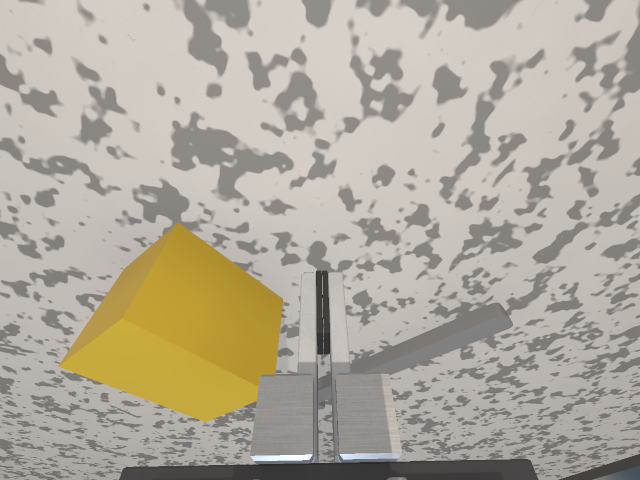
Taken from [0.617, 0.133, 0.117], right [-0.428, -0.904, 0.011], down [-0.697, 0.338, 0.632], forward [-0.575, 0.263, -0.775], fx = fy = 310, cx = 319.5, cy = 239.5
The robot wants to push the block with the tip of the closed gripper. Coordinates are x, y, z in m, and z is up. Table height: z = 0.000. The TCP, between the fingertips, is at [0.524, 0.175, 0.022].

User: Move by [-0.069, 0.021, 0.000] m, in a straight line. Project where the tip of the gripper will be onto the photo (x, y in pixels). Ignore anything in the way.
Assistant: [340, 366]

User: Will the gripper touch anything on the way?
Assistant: No.

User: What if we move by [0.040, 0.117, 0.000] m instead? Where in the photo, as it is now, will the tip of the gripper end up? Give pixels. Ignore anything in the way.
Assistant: [61, 305]

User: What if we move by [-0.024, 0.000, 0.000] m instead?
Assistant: [343, 313]

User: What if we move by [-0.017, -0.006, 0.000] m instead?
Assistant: [348, 302]

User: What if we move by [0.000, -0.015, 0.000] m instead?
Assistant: [353, 272]
